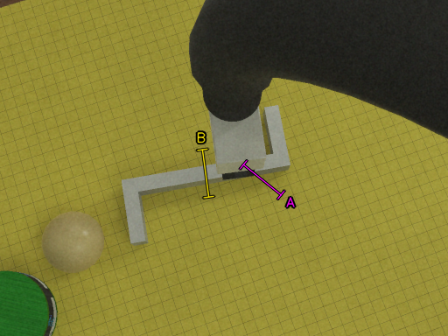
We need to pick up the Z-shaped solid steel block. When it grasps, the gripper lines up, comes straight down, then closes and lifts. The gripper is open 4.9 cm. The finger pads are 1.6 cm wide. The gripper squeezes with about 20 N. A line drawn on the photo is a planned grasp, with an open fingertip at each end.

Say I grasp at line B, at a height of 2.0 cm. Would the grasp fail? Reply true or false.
false
